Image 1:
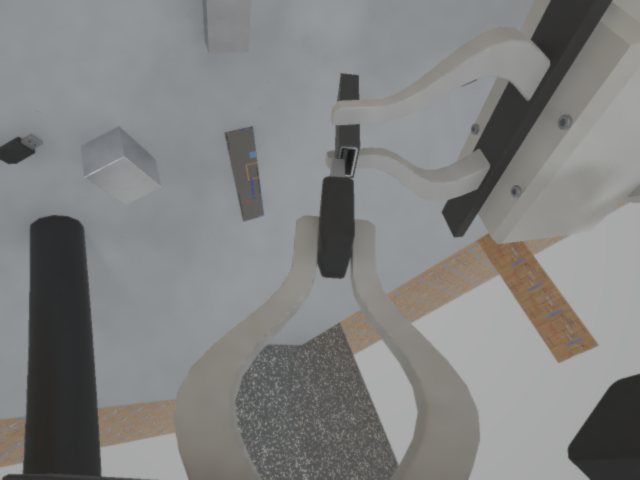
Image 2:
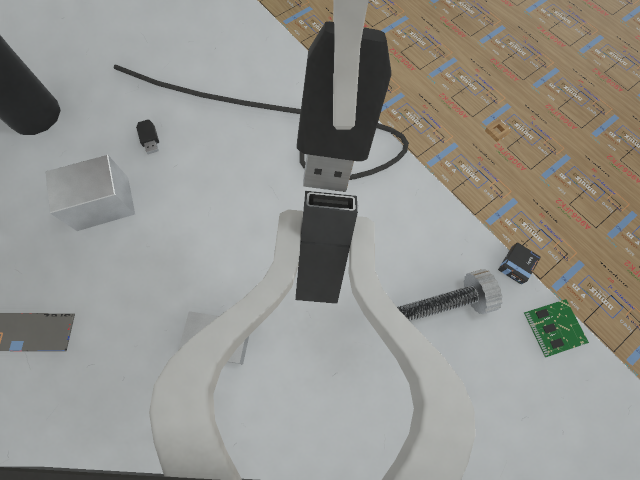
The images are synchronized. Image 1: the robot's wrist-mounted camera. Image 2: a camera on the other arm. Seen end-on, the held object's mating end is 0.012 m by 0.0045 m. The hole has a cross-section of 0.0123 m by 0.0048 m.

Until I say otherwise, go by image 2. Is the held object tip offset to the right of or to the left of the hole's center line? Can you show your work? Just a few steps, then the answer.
Tip at [324, 184], hole at [331, 201]
Gap along the axis ≈ 3.1 mm
Pushed straight in, it lands at [323, 193]
Its miss has a component of 8.7 px left
Scale that way ≈ 3.59 px/mm
Offset = 8.7 / 3.59 = 2.4 mm
So: left
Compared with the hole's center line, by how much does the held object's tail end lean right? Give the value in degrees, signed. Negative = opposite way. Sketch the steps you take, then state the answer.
Tip at [324, 184]
10 mm back along its center line: [330, 154]
If it were straight, that would be at [328, 154]
The difference has a component of 2.1 px right
At about 3.88 px/mm, that's 2.1 / 3.88 = 0.5 mm
Its tail end leans asin(0.5 / 10) = 3° that way, so its tip points left
So: 3
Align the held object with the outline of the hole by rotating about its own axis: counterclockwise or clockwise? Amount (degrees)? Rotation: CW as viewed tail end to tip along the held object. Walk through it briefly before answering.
Across its tip, its midline runs from [302, 181] to [345, 187]
Matched to the hole, that would run from [303, 181] to [345, 187]
So it's rolled about 1° counterclockwise
So: clockwise, 1 deg
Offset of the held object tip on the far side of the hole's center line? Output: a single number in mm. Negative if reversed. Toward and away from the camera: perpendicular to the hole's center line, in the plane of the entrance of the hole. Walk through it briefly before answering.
Image 2: tip at [324, 184], hole at [331, 201]
Image 1: tip at [336, 172], hole at [346, 162]
Let g be the gap along the axis, d the offset away from image 2's camera, and s the offset to the right in image 2
s ≈ -2.4 mm
In image 2 it looks 4.2 mm out along the axis: 0.77 g + 0.64 d + 0.01 s = 4.2
In image 1 it looks -3.3 mm across the axis (right is positive): -0.98 d + 0.2 s = -3.3
Solving: g = 3.1 mm, d = 2.9 mm
So: 2.9
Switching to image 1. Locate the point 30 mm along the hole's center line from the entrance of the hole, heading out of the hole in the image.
[345, 230]
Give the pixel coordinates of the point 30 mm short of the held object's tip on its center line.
[335, 239]
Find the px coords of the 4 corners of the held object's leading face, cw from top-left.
[331, 157], [345, 158], [341, 185], [328, 184]
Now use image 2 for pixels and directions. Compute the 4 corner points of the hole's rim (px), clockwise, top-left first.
[309, 193], [352, 198], [353, 209], [308, 204]
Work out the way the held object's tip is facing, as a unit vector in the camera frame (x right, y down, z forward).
[-0.16, 0.69, 0.71]
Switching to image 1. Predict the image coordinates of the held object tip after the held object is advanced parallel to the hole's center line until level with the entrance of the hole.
[336, 165]
